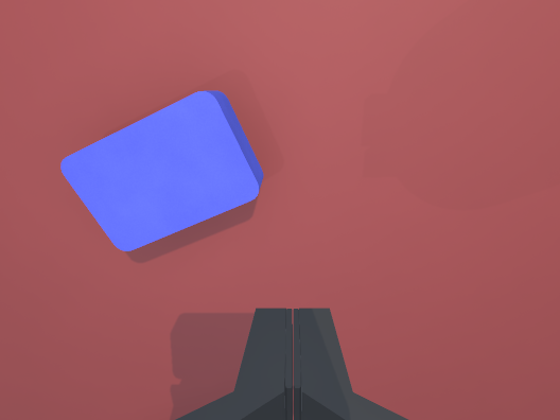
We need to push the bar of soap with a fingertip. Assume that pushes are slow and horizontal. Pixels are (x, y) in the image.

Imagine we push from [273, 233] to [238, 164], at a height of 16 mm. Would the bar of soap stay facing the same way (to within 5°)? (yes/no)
no
